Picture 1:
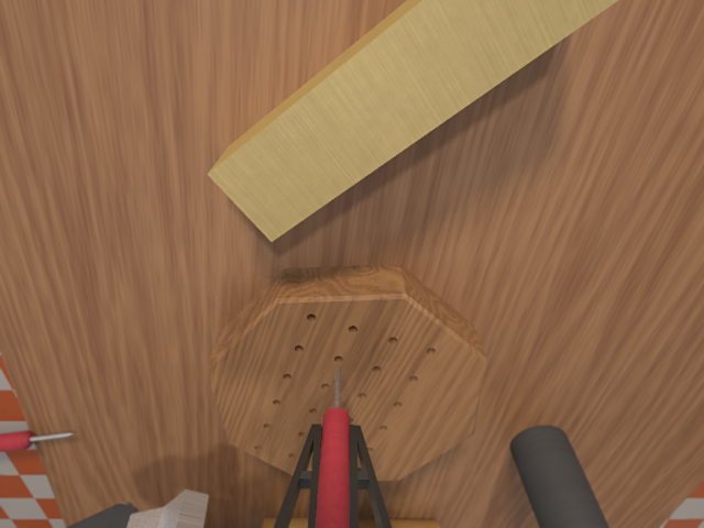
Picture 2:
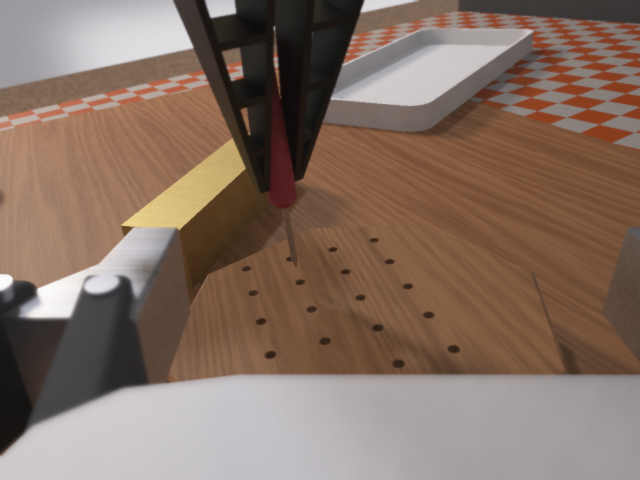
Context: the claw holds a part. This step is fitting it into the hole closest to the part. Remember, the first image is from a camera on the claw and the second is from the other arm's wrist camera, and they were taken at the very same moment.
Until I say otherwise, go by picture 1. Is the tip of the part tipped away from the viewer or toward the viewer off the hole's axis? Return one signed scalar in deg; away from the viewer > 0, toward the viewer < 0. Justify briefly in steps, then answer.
If it were straight, the part would be seen about 45° from end-on
It's seen about 41° from end-on
Its rear end leans 45 - 41 = 4° toward the viewer, so its tip points away from the viewer
Answer: 4
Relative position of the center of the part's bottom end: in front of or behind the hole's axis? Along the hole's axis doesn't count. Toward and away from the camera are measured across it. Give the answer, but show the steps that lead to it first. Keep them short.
Picture 1: tip at [338, 366], hole at [338, 359]
Picture 2: tip at [296, 267], hole at [300, 282]
Let g be the gap along the axis, d the offset away from picture 1's camera, and s the offset to the right in picture 1
s ≈ 0.0 mm
In picture 1 it looks 2.3 mm out along the axis: 0.69 g + 0.72 d = 2.3
In picture 2 it looks 4.5 mm out along the axis: 0.83 g - 0.5 d + 0.25 s = 4.5
Solving: g = 4.7 mm, d = -1.3 mm
Answer: in front
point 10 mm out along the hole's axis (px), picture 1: [338, 380]
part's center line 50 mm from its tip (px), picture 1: [333, 507]
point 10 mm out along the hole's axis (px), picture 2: [296, 254]
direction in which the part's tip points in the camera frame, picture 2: [0.14, 0.88, 0.45]
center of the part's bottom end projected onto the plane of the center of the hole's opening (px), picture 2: [297, 280]
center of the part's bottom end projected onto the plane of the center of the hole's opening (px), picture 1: [338, 356]
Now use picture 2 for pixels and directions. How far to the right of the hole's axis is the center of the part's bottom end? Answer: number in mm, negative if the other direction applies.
-0.6
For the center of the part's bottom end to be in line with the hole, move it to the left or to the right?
right
